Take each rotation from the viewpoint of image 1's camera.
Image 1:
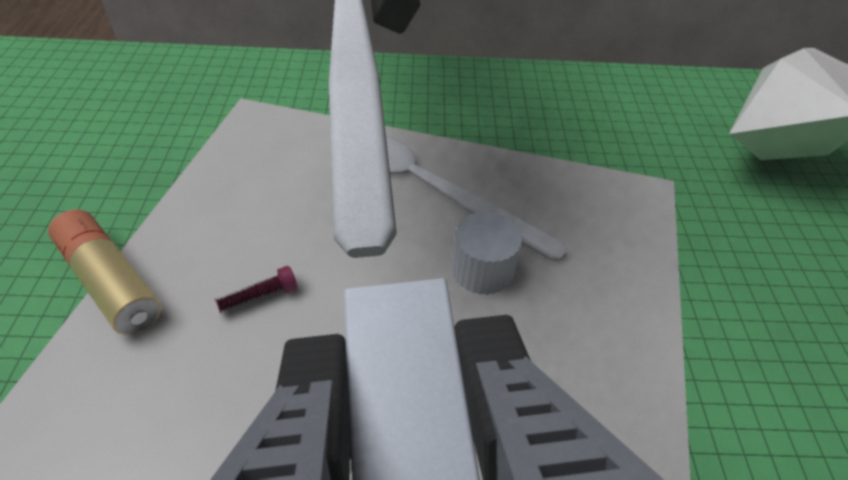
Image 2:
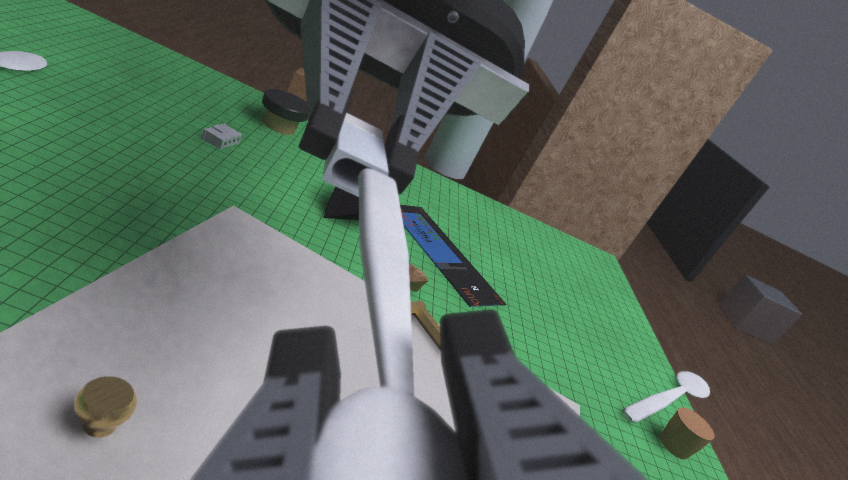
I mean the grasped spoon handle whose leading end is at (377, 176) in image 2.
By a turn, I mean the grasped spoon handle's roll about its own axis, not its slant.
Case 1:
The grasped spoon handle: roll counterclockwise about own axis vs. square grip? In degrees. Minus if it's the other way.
30
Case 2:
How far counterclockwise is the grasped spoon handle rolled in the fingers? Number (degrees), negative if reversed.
30
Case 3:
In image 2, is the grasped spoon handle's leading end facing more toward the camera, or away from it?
away
